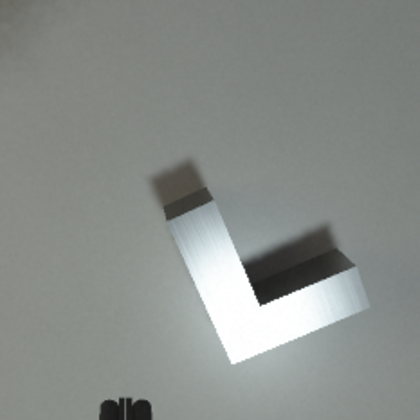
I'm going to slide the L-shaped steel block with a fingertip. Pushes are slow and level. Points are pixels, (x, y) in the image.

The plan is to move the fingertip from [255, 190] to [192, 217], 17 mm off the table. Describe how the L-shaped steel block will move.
It slides, and turns counterclockwise by about 20° (seen from above).
